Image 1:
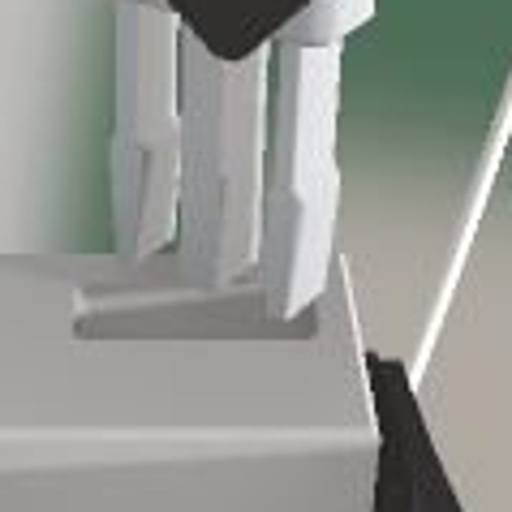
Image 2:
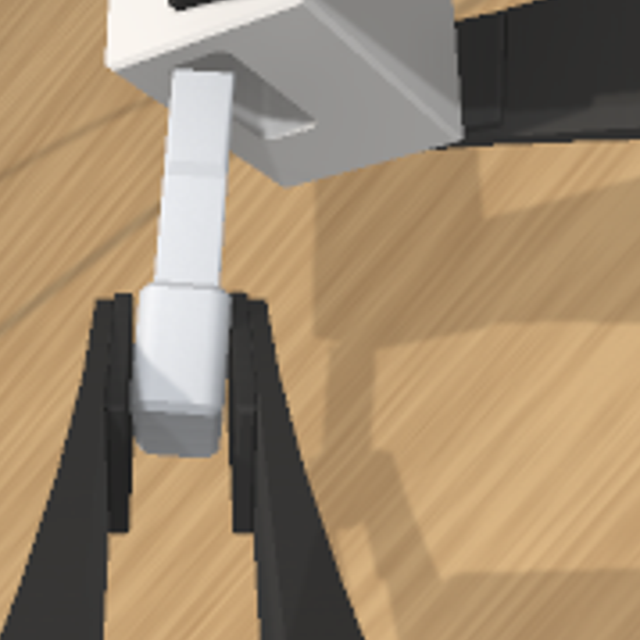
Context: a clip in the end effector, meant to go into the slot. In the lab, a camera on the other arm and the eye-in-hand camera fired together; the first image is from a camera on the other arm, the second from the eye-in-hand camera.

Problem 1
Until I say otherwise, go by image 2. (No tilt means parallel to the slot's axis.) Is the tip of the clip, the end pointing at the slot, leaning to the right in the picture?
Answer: Yes

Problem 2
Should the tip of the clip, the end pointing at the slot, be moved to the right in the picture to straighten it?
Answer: No

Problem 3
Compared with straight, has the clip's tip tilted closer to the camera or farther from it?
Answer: Closer to the camera.

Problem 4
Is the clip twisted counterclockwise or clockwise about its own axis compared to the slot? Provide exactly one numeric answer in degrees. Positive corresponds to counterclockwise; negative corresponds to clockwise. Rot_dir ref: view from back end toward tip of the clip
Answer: -35.4

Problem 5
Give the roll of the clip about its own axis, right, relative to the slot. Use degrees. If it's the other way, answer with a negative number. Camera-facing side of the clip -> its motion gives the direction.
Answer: 35.4

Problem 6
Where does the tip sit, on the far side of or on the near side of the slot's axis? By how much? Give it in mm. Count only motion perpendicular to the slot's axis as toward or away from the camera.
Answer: Far side, 1 mm
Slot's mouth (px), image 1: x=194, y=311
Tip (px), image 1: x=219, y=274
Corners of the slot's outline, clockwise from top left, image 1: x=74, y=284, x=312, y=284, x=321, y=340, x=71, y=340
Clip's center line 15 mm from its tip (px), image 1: x=223, y=140
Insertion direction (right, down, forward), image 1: [0.00, 0.82, 0.57]
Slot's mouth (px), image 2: x=245, y=98
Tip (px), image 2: x=203, y=107
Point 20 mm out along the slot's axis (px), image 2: x=245, y=237
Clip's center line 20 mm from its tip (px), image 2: x=191, y=248
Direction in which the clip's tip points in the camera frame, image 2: [0.09, -0.93, 0.36]
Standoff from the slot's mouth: 1 mm
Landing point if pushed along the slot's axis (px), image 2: x=203, y=100
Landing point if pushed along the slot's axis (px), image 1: x=218, y=282

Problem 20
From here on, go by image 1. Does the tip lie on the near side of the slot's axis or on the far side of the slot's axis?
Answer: Far side

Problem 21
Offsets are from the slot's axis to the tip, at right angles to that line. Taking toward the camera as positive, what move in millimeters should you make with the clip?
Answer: 5 mm
